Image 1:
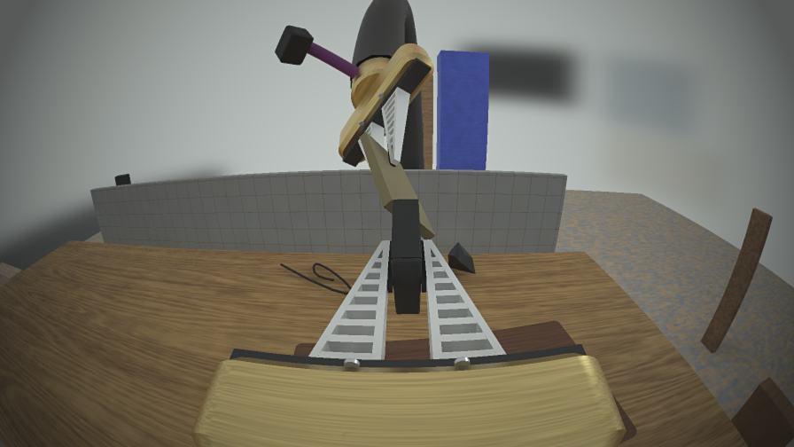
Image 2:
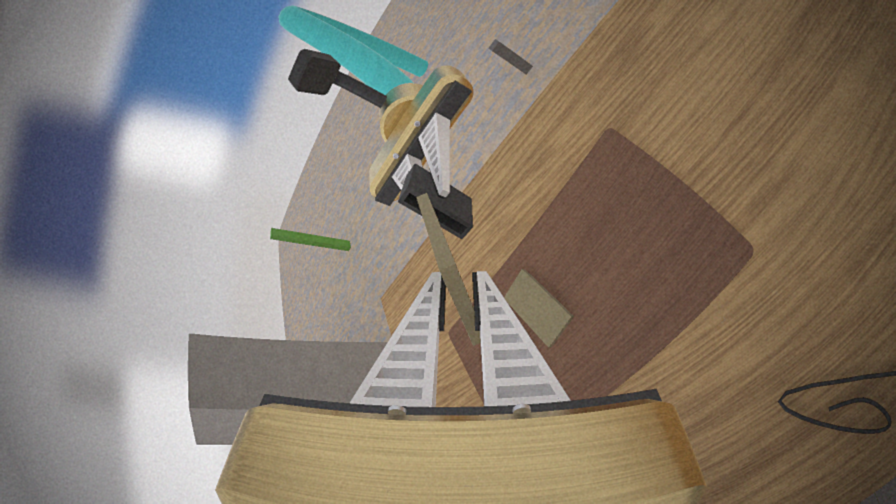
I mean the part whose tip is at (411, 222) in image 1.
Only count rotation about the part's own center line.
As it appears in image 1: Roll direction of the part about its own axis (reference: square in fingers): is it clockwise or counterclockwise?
clockwise
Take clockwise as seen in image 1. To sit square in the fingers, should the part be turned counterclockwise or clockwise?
counterclockwise
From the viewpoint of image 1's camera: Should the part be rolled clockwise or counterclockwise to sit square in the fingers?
counterclockwise
